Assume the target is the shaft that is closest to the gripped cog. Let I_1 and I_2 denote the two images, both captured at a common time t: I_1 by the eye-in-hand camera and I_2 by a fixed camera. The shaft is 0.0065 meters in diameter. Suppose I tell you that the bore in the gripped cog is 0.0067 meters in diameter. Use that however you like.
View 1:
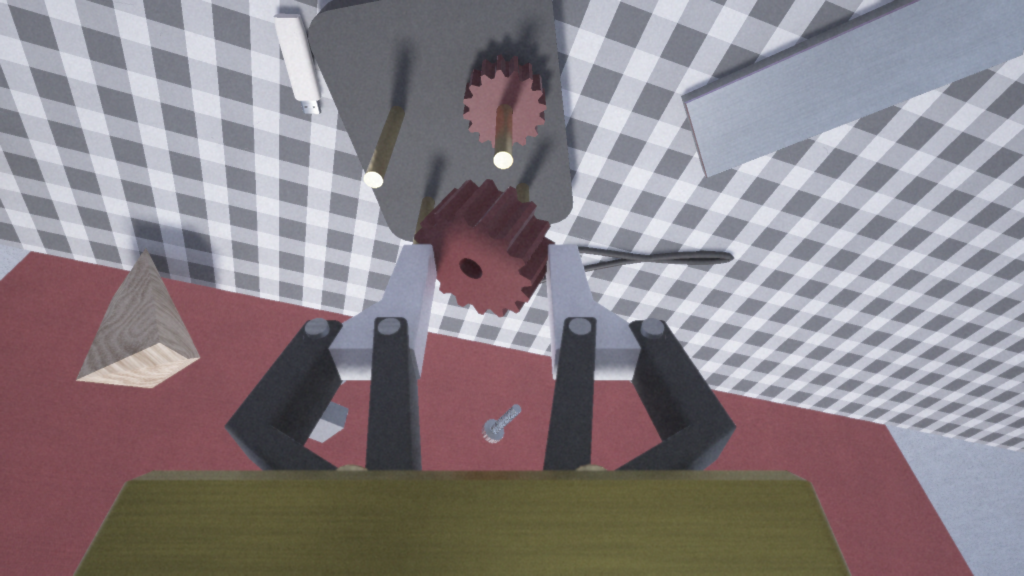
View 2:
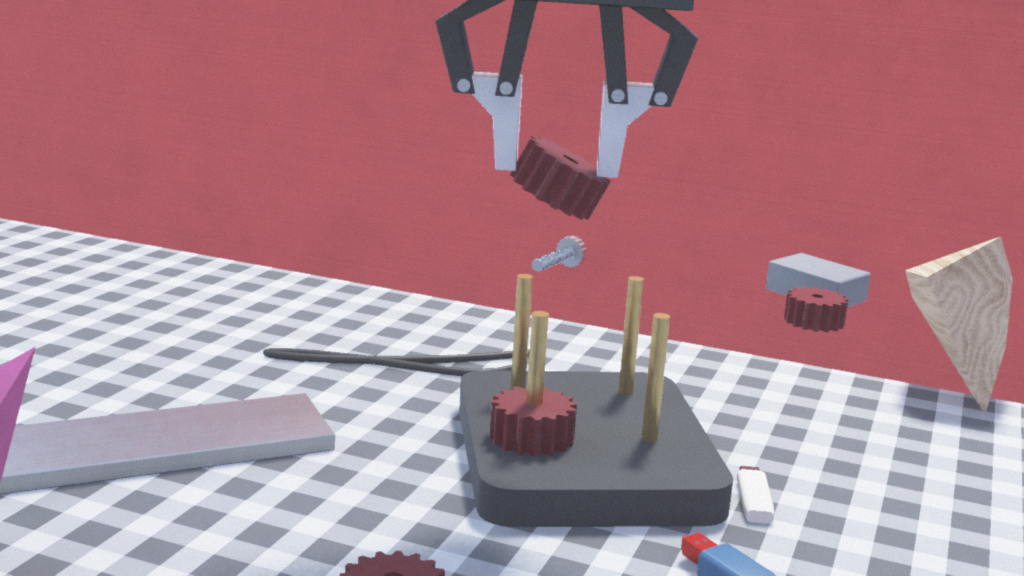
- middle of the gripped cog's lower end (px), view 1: (498, 233)
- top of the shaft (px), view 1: (503, 160)
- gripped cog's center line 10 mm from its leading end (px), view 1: (481, 255)
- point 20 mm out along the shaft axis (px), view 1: (502, 193)
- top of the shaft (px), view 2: (540, 313)
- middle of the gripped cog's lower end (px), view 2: (549, 195)
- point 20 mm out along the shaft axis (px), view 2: (543, 263)
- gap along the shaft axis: 48.0 mm
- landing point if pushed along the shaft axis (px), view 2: (541, 319)
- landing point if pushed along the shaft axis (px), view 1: (501, 143)
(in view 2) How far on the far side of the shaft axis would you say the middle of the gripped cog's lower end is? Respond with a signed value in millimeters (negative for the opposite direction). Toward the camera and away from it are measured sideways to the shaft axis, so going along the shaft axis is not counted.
-6.4
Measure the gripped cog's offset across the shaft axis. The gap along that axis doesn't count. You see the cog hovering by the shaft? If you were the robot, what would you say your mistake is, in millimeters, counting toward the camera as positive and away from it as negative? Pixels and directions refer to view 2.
+6.4 mm
